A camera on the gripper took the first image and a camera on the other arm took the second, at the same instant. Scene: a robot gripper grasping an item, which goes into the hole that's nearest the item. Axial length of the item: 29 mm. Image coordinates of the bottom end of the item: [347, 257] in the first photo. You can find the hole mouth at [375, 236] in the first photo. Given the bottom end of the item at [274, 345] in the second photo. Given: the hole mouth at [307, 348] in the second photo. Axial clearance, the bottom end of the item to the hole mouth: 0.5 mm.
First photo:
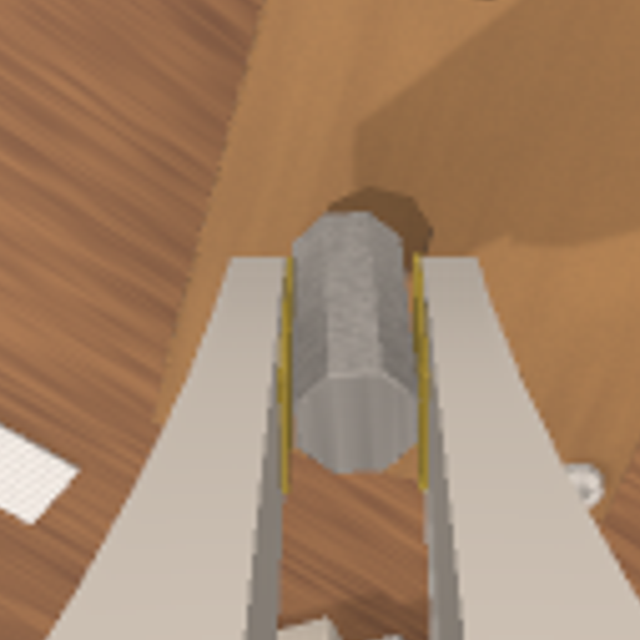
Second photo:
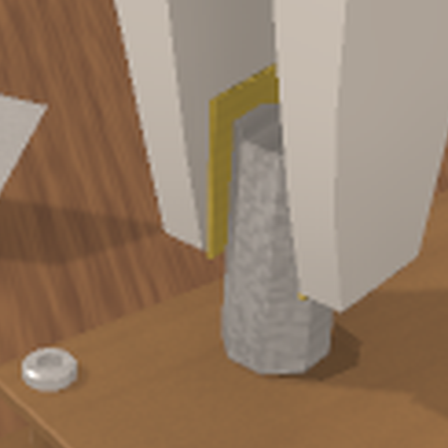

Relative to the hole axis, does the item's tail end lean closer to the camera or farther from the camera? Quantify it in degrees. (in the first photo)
closer, 1 degree
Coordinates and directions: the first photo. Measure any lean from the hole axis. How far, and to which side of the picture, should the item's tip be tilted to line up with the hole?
3° to the right
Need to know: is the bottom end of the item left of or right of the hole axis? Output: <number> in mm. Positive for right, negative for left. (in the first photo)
-3.0
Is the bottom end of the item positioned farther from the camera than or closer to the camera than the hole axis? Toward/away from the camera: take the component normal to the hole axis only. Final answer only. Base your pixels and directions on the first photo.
farther
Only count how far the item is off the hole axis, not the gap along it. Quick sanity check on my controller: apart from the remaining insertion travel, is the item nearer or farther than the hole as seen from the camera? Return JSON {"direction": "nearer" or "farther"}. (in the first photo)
{"direction": "farther"}
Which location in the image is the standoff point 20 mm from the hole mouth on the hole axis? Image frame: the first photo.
[374, 345]
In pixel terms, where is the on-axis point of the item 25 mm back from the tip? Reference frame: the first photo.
[355, 396]
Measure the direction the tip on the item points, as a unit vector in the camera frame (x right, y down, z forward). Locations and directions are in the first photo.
[-0.06, -0.43, 0.90]
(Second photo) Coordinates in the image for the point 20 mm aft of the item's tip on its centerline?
[286, 200]
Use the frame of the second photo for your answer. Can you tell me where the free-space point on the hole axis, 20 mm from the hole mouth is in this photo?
[312, 201]
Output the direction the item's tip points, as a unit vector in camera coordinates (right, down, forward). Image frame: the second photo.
[-0.07, 0.82, 0.57]
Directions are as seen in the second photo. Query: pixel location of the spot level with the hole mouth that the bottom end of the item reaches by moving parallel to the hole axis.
[274, 348]
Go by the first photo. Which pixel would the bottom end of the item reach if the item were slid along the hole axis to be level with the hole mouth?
[347, 254]
